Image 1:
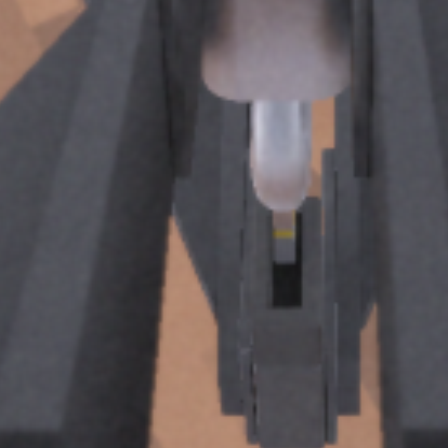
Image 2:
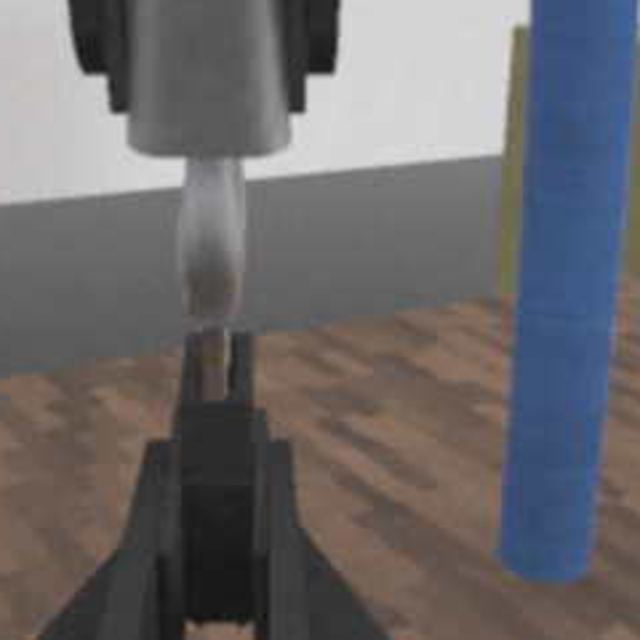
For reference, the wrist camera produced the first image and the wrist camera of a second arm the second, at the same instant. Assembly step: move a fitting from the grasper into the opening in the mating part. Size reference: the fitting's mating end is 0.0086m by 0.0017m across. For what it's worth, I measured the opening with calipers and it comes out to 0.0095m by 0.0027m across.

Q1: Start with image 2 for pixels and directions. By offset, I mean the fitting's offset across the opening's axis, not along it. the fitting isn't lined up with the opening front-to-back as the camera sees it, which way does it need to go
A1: back, away from the camera
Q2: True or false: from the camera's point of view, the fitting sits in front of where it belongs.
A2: True
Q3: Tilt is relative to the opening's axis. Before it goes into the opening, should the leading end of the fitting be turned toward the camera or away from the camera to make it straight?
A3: toward
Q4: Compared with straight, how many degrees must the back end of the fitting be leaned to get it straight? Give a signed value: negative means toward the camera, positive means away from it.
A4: +6°
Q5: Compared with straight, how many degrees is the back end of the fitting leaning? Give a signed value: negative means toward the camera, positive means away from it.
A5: -6°
